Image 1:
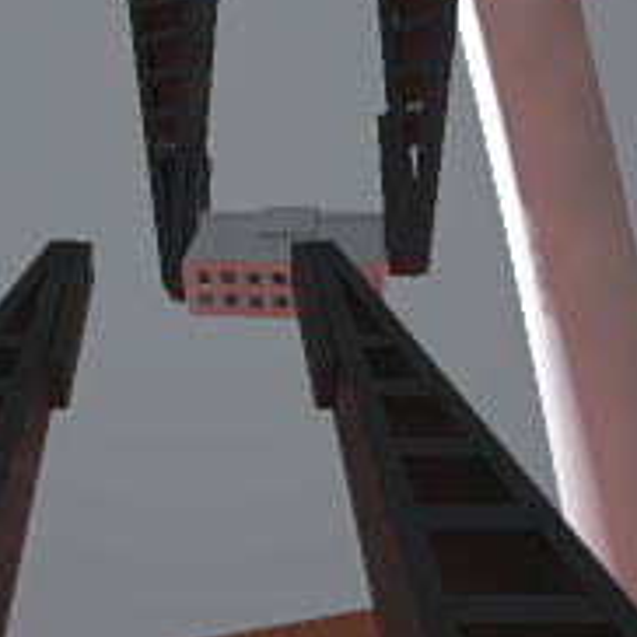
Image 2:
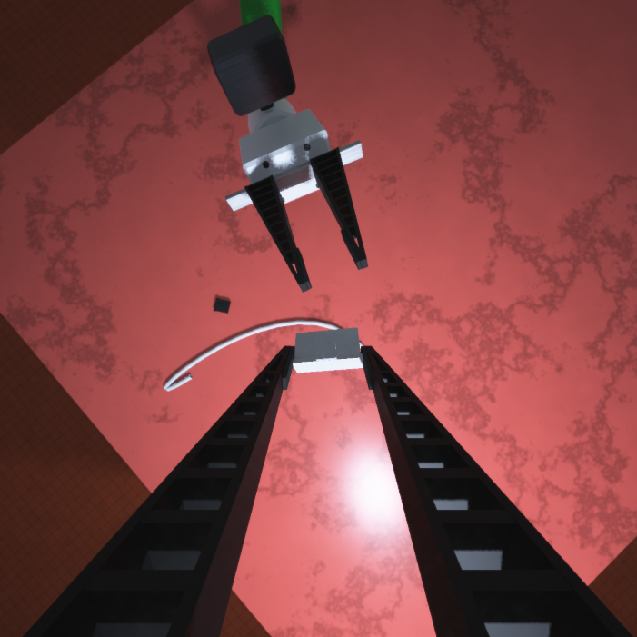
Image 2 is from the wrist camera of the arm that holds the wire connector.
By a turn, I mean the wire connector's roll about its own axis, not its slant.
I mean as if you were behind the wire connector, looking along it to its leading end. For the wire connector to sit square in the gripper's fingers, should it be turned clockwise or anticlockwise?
clockwise
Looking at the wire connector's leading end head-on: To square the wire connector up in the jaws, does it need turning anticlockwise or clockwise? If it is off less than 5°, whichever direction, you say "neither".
anticlockwise
